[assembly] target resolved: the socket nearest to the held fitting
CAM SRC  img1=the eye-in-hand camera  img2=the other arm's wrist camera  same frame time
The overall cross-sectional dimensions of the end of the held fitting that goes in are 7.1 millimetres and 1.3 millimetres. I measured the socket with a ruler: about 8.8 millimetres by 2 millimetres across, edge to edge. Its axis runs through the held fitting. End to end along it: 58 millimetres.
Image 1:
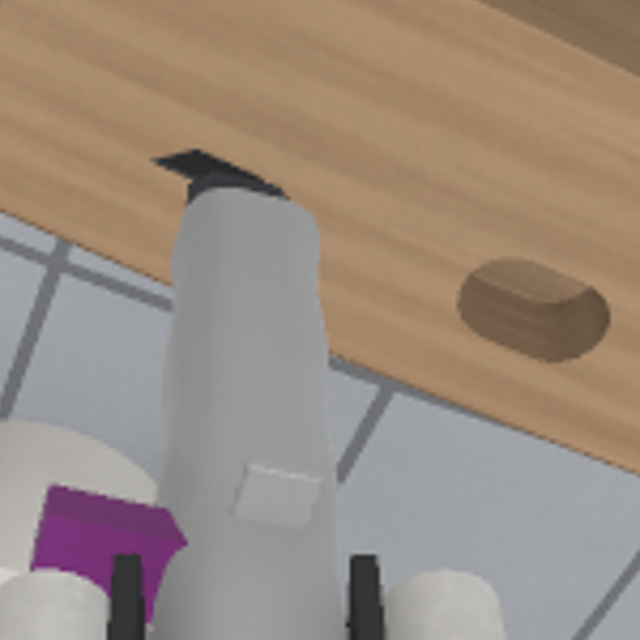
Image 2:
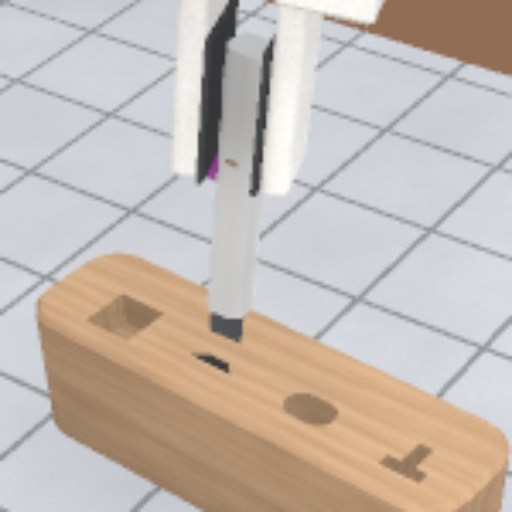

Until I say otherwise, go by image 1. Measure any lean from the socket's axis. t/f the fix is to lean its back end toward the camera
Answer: false
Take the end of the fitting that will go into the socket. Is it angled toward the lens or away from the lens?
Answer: Away from the lens
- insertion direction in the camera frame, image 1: [0.05, -0.42, 0.91]
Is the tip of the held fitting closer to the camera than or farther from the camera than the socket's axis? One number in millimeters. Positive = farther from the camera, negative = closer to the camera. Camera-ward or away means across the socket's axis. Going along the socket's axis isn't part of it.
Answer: -2.7
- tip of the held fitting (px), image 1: (245, 186)
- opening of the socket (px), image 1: (222, 177)
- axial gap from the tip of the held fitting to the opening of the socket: 4.8 mm
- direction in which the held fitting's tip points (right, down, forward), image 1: [-0.05, -0.40, 0.92]
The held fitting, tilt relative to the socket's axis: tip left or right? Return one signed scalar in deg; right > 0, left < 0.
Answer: -6
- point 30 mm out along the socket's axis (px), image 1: (151, 485)
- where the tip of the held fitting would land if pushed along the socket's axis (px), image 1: (253, 148)
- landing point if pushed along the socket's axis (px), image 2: (227, 355)
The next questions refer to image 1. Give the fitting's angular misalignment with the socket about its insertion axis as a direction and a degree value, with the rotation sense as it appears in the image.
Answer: anticlockwise 9 deg
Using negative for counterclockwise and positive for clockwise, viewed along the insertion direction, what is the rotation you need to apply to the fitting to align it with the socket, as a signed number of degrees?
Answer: +9°
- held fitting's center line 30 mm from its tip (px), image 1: (245, 513)
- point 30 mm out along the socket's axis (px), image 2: (207, 226)
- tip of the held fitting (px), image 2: (226, 335)
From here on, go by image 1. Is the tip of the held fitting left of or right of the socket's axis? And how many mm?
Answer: right, 1.5 mm
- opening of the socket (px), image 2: (214, 361)
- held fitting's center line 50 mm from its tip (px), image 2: (248, 91)
